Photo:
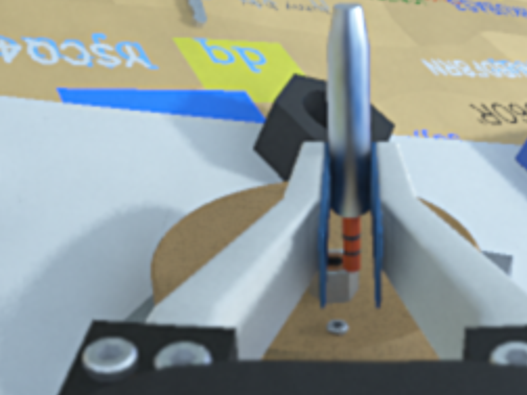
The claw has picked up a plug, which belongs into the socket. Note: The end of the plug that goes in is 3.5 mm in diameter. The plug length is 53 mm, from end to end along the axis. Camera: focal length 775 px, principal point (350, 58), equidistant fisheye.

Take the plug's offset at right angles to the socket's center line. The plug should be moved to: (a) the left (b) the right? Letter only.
a
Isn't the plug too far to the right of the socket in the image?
Yes
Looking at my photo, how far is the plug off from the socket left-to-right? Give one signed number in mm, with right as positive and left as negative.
+3.7 mm
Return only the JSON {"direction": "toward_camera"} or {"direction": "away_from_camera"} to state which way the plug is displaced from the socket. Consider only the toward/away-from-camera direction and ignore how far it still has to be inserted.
{"direction": "toward_camera"}
